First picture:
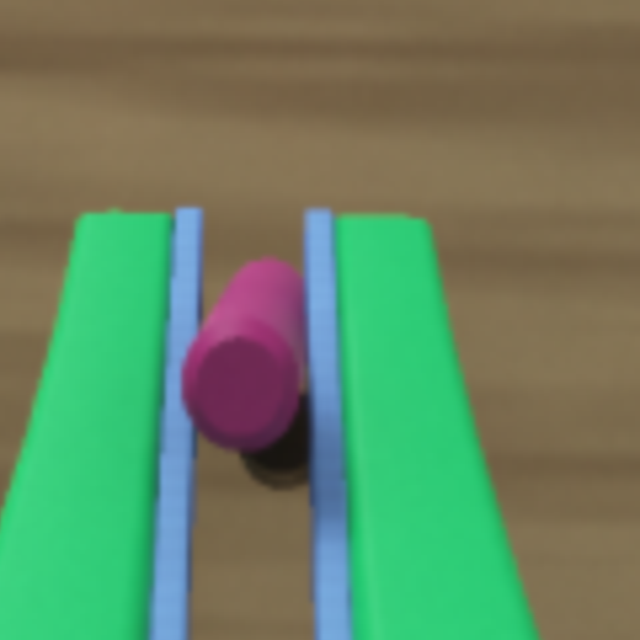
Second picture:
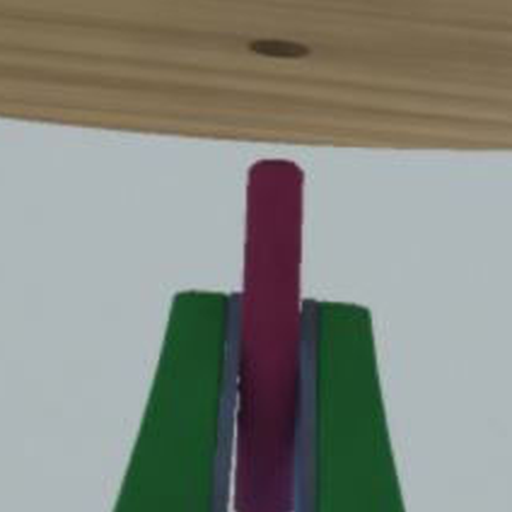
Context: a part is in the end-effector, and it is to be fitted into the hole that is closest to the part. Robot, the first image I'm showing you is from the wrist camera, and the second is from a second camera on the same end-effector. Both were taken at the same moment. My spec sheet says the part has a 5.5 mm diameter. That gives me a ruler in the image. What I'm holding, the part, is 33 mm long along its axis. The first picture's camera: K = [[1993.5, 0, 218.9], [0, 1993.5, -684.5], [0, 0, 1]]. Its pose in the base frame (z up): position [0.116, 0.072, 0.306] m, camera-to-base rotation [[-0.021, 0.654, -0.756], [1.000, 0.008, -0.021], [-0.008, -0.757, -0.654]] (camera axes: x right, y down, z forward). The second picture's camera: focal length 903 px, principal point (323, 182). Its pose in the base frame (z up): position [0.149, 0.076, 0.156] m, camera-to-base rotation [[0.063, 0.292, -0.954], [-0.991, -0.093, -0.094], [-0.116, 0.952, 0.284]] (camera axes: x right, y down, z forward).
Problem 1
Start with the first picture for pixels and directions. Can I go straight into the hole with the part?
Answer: Not yet. Swing the part's rear end 3° right and 4° up in the image, pivoting on its tip. Move the part 0.9 mm right and 7.6 mm down in the image. Then push it straight in.
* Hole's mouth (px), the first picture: (282, 437)
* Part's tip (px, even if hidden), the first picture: (269, 308)
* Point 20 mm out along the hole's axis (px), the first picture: (287, 466)
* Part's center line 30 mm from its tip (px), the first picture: (242, 376)
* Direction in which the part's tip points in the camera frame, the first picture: [0.06, 0.36, 0.93]
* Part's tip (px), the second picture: (276, 163)
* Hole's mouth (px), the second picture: (278, 49)
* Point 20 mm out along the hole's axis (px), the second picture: (259, 268)
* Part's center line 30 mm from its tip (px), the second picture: (264, 482)
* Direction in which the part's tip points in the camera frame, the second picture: [0.03, -0.98, 0.20]
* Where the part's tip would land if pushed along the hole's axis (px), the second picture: (284, 70)
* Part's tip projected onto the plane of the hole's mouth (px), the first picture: (268, 305)
